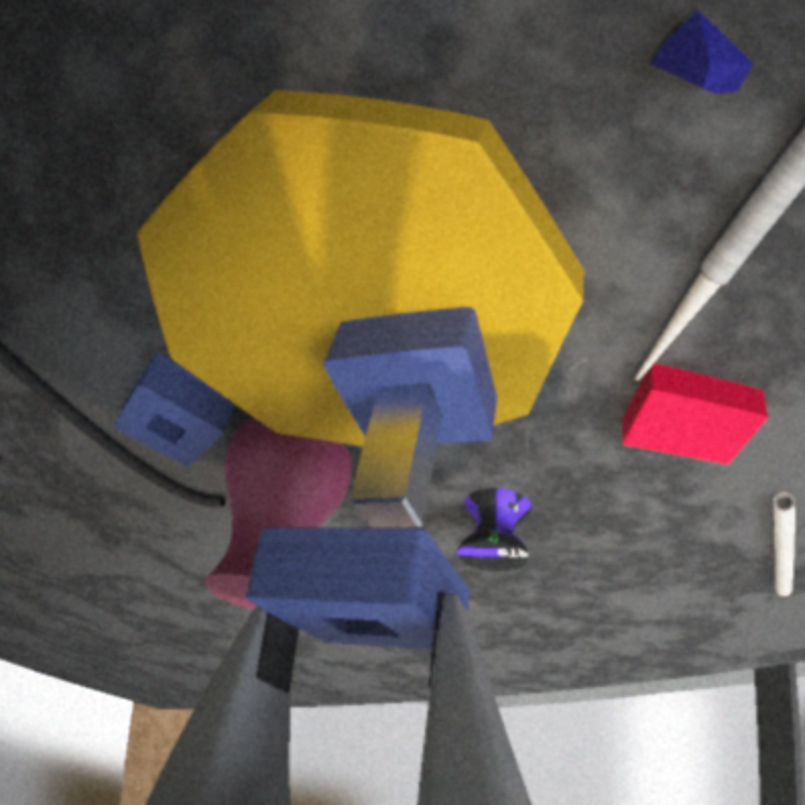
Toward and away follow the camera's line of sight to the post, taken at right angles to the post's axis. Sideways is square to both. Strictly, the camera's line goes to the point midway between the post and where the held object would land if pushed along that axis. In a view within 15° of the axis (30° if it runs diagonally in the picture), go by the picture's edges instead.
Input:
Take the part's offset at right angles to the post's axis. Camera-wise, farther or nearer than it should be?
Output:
Nearer

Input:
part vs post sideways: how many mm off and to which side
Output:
1 mm, left

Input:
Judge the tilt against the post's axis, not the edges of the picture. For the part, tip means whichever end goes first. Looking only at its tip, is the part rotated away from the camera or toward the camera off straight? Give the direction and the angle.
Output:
Toward the camera, 3°

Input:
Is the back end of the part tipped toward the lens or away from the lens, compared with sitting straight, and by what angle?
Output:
Away from the lens, 3°

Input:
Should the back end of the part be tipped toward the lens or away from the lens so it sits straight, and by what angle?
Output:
Toward the lens, 3°
